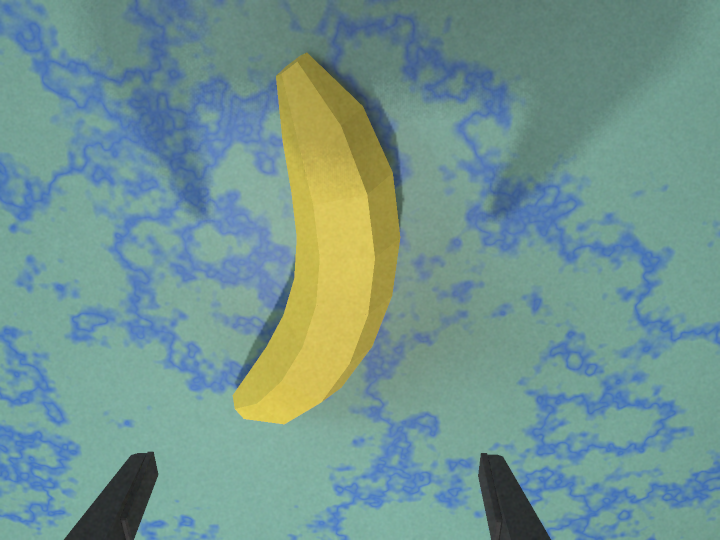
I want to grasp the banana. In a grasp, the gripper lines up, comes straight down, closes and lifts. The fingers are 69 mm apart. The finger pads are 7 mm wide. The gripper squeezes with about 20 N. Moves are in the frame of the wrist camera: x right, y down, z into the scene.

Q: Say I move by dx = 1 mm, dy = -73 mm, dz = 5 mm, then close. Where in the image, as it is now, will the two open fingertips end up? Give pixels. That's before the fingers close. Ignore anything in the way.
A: [166, 124] and [478, 124]

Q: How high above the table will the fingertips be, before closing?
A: 25 mm

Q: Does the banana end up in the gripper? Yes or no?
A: No

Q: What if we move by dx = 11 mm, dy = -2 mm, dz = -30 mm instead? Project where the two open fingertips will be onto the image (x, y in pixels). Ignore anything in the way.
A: [165, 503] and [577, 505]

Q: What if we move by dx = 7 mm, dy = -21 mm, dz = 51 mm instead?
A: [236, 337] and [470, 337]

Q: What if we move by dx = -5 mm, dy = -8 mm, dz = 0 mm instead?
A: [135, 425] and [457, 426]

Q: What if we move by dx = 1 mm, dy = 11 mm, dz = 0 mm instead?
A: [160, 513] and [482, 514]

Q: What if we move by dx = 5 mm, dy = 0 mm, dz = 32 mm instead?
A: [214, 425] and [475, 426]

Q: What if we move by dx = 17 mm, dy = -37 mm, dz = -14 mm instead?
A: [221, 291] and [581, 292]

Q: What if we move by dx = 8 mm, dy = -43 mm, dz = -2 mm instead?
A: [193, 259] and [519, 260]

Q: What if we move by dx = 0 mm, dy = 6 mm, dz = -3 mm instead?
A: [151, 496] and [481, 497]
